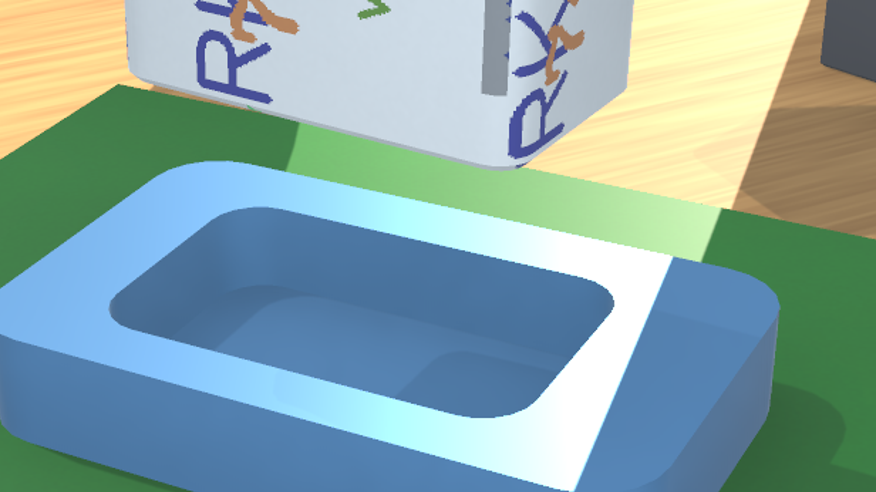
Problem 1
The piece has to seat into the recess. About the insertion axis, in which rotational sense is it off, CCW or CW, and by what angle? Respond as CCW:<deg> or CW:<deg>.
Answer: CW:3
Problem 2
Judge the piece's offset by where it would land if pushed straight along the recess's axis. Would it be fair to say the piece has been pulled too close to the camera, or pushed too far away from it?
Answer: pulled
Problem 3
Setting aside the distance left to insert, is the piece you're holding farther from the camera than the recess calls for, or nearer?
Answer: Nearer
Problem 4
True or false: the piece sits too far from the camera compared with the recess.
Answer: False
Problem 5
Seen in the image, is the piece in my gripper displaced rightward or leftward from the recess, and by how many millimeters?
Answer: Rightward, 2.1 mm
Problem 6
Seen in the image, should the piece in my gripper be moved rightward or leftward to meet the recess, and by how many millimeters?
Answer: Leftward, 2.1 mm
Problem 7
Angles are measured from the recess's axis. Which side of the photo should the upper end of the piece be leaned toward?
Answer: The left.
